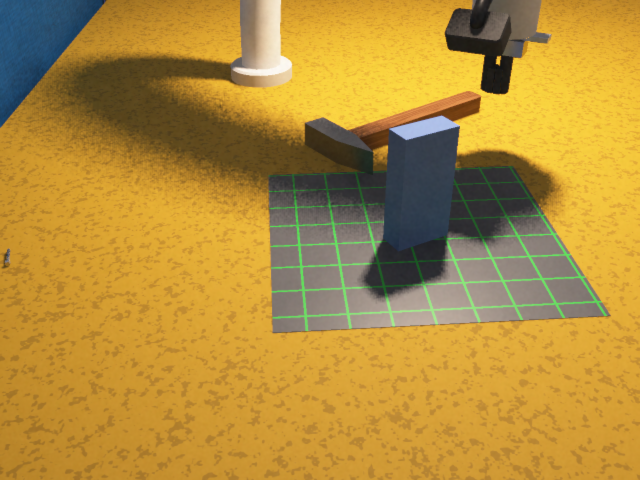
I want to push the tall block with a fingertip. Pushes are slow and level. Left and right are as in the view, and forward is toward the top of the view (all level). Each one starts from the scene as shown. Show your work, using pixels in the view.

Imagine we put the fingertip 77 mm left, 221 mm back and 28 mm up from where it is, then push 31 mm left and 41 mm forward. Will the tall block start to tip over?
Center of mass: (419, 184)
Path: (460, 157) to (418, 137)
The push is 102 mm up, and the edge of the base is 13 mm past the center of mass.
Tipping takes table friction over about 0.1, and most tables have more.
Answer: Yes.

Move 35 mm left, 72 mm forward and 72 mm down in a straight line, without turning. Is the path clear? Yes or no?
Path of the gripper's tip: (494, 91) to (447, 123)
Height above the table: 74 mm to 2 mm
After 96 mm, a finger hits the hammer at (442, 109).
Answer: No
